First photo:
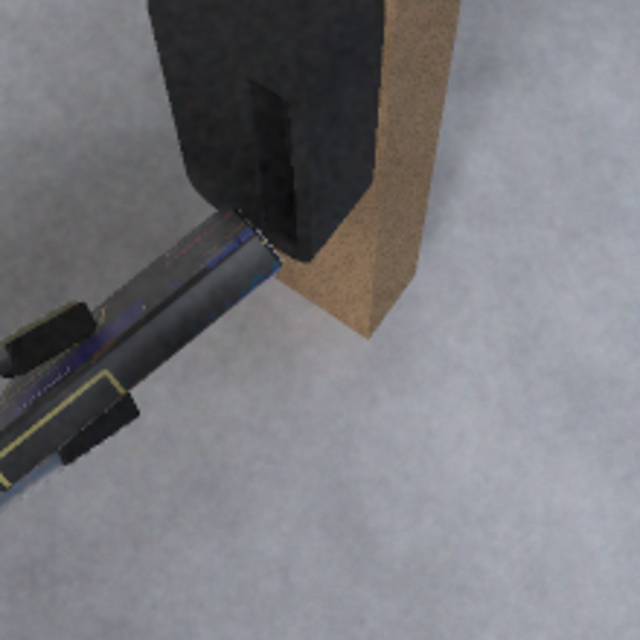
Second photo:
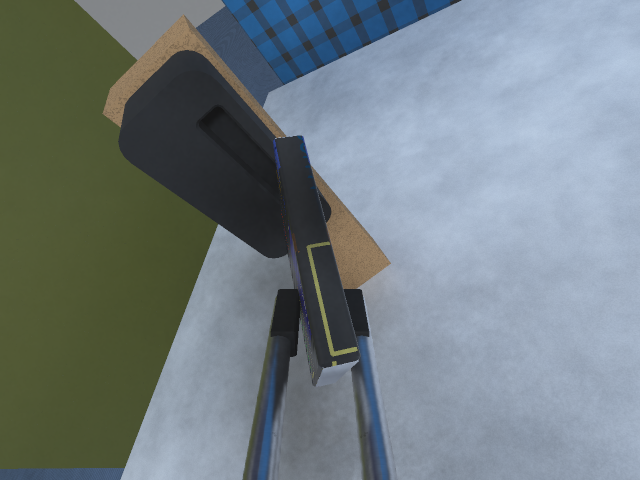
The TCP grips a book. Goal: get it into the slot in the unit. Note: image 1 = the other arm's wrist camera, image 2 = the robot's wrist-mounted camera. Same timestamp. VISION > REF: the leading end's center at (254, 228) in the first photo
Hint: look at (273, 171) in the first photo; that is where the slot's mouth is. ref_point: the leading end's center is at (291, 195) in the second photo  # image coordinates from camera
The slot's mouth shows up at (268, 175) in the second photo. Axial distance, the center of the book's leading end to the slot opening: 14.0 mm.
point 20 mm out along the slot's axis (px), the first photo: (228, 224)
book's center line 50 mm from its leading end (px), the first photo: (108, 345)
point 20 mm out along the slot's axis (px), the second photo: (279, 197)
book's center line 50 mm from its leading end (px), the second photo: (312, 292)
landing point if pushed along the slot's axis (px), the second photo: (283, 180)
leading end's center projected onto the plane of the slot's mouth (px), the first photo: (284, 192)
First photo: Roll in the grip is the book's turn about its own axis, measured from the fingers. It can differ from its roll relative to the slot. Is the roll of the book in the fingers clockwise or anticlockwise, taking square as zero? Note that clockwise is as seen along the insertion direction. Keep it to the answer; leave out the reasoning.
clockwise
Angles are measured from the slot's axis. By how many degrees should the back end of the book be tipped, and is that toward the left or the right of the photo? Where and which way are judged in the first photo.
11°, toward the right.
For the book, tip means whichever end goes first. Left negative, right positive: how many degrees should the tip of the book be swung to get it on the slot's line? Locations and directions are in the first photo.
-11°
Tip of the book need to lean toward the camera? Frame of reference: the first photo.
No
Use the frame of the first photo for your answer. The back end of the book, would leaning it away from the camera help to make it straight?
No
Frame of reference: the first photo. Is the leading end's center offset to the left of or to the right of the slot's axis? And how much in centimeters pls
right, 0.61 cm
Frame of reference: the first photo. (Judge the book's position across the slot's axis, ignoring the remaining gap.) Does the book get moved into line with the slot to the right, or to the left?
left
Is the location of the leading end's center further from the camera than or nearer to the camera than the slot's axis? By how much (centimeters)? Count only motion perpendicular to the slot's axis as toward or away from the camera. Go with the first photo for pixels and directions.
further, 0.64 cm
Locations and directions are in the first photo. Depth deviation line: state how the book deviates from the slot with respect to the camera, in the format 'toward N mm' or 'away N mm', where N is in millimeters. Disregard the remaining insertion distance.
away 6.4 mm
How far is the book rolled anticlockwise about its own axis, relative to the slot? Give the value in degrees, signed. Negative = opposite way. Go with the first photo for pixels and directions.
-30
